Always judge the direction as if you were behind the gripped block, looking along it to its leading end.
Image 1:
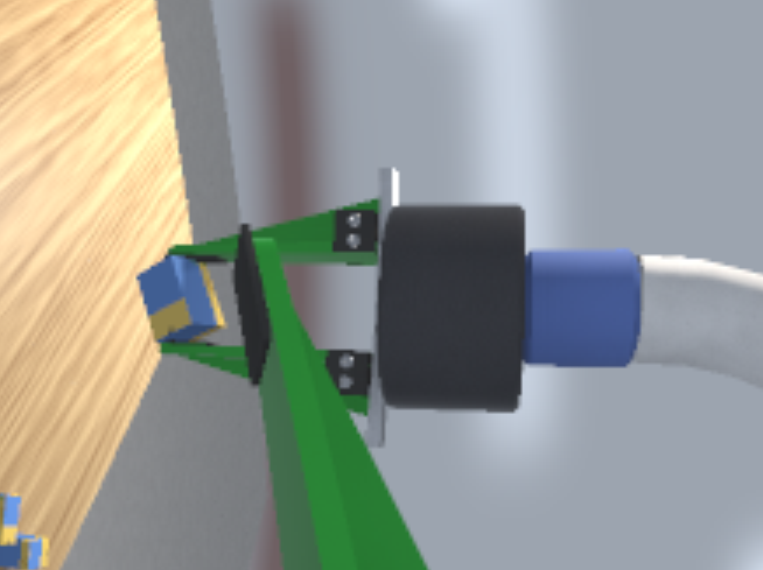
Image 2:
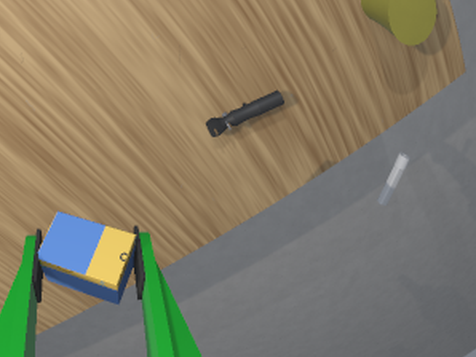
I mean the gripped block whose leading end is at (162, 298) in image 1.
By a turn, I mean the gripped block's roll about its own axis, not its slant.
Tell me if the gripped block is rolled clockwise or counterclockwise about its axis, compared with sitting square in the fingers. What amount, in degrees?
23.0° clockwise
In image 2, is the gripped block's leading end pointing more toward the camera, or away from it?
Away
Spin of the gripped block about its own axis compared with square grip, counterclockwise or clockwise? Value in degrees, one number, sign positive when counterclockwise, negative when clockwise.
-23.0
